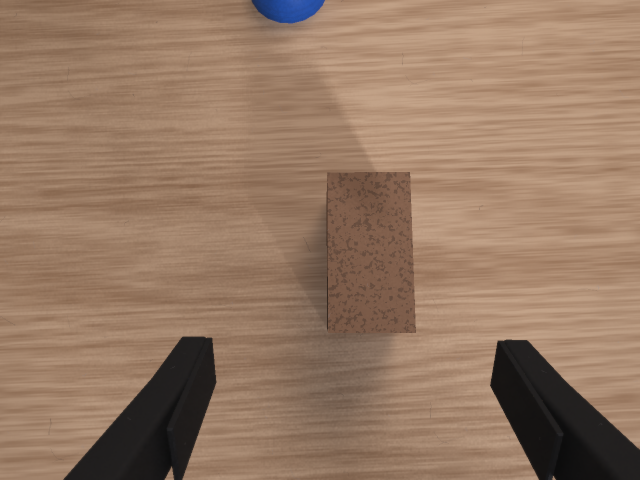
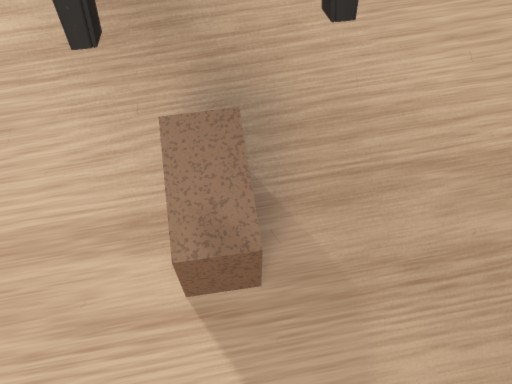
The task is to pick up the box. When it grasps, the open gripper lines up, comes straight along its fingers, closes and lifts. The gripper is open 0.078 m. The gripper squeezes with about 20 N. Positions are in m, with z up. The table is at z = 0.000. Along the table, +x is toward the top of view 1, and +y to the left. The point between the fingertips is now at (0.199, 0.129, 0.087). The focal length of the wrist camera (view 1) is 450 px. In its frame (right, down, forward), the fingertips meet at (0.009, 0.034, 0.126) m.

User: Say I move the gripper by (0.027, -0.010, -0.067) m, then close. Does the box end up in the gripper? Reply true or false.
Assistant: true

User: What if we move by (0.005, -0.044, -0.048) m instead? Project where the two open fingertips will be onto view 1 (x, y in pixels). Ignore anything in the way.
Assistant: (358, 334) and (561, 336)
